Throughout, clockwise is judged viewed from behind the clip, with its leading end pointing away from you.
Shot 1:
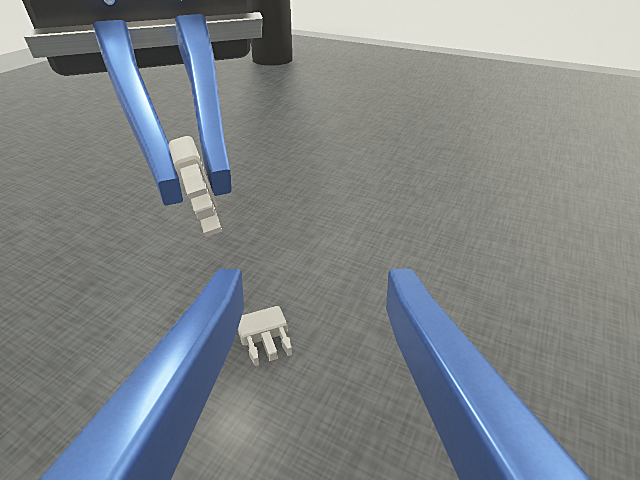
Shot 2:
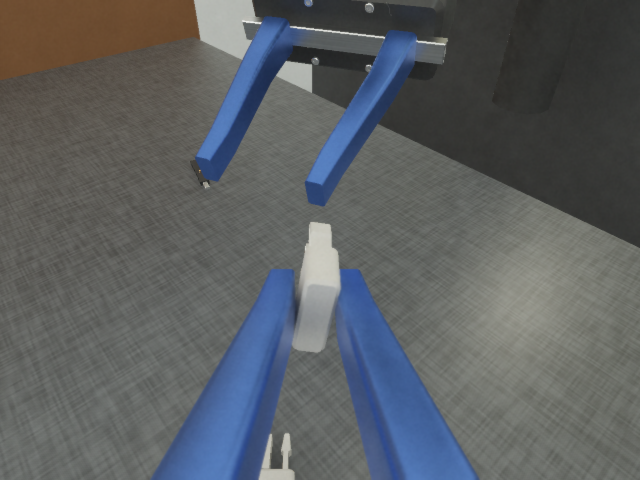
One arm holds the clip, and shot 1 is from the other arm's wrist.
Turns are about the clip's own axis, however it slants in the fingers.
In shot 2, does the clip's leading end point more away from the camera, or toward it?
Away
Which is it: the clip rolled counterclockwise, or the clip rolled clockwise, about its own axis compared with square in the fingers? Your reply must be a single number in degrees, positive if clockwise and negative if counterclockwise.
9.6
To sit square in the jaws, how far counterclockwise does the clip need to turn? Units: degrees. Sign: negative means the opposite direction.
9.6
